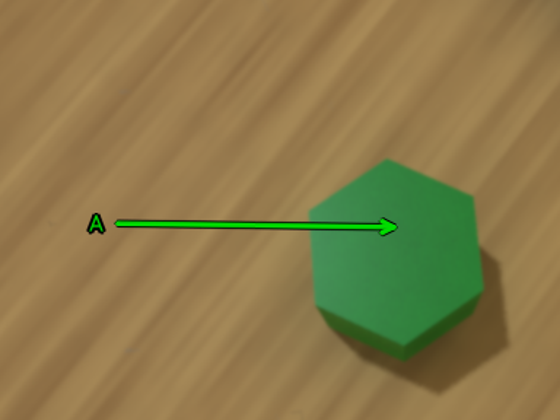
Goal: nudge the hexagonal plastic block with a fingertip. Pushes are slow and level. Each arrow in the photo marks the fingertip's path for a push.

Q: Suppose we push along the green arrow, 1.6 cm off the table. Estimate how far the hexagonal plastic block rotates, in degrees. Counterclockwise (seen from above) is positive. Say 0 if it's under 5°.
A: -36
